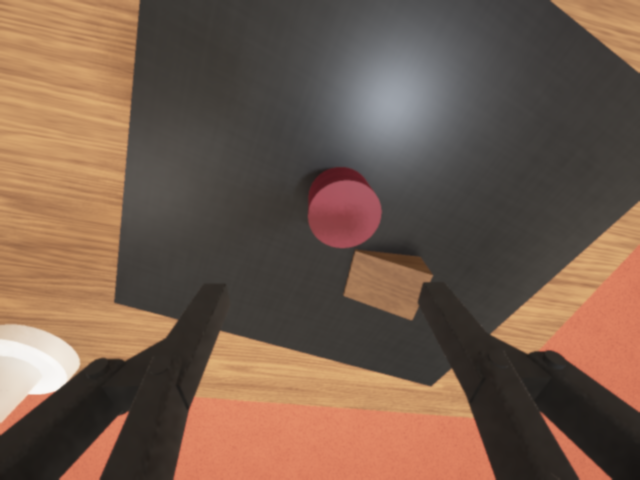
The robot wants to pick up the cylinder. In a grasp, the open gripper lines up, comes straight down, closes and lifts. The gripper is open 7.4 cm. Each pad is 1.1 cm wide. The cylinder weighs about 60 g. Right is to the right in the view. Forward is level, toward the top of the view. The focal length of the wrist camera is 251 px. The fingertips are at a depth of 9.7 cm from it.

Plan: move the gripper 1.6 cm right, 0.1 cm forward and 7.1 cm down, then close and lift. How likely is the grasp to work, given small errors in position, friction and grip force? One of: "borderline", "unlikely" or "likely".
unlikely

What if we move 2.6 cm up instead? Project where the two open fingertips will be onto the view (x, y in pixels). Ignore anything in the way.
[202, 357] and [453, 352]

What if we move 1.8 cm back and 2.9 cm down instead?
[250, 283] and [392, 281]
